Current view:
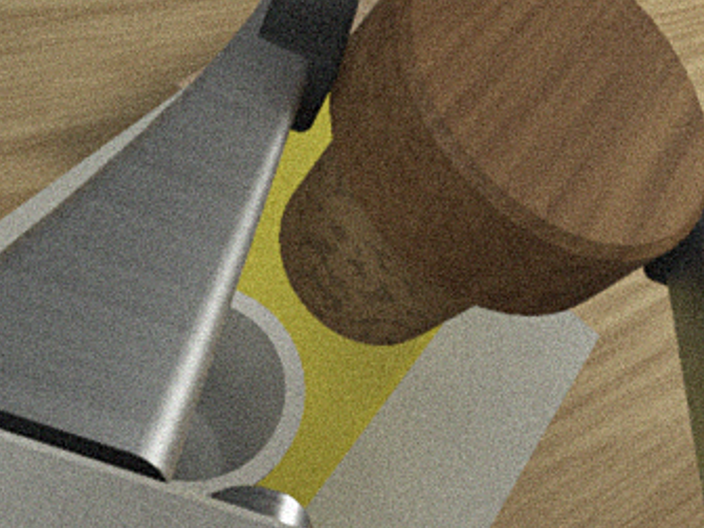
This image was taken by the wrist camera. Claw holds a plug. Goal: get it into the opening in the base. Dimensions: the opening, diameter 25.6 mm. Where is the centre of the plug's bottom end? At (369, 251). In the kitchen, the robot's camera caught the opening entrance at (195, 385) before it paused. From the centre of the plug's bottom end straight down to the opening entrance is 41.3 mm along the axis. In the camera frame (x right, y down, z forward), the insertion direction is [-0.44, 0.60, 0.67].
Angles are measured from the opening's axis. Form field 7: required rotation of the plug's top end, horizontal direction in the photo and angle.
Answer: Left, 8°
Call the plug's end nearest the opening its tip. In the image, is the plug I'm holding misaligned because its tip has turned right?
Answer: No
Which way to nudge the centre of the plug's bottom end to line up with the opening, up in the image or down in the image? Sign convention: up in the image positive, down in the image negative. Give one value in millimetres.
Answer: -2.4
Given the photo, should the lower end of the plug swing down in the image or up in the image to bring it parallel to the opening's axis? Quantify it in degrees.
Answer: 1 degree down
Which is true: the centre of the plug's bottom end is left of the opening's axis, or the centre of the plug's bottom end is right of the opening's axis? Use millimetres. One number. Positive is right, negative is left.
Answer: 10.4
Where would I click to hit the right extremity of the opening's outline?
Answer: (284, 401)
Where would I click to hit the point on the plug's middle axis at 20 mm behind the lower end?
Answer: (459, 172)
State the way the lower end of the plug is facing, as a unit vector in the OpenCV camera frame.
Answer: [-0.55, 0.54, 0.64]
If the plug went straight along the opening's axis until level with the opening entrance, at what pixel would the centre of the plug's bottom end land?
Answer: (270, 382)
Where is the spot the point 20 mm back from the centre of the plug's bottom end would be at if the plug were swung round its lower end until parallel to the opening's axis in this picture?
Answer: (436, 162)
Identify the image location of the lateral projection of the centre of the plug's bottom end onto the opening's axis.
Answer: (279, 249)
